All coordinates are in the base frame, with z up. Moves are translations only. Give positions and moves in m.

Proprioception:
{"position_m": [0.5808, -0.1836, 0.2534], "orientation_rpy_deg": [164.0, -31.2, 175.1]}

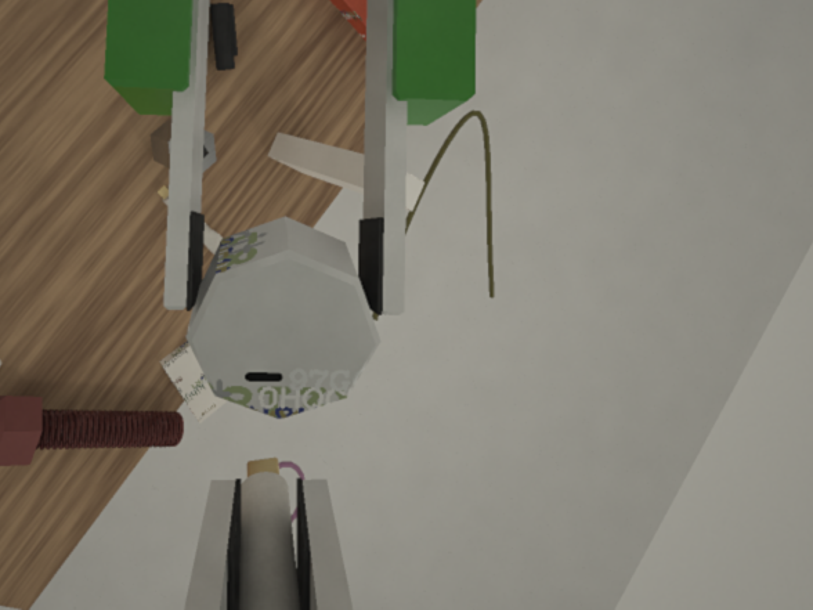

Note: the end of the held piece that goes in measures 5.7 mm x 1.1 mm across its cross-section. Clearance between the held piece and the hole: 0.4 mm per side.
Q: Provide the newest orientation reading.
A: [164.0, -31.2, 175.1]
